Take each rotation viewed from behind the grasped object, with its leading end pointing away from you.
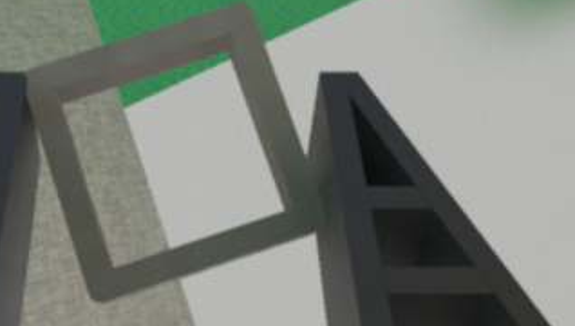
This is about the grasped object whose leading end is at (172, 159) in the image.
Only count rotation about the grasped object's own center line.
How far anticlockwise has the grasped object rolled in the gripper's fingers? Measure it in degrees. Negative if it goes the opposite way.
18
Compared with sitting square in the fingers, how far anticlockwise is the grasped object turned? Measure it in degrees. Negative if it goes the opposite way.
18
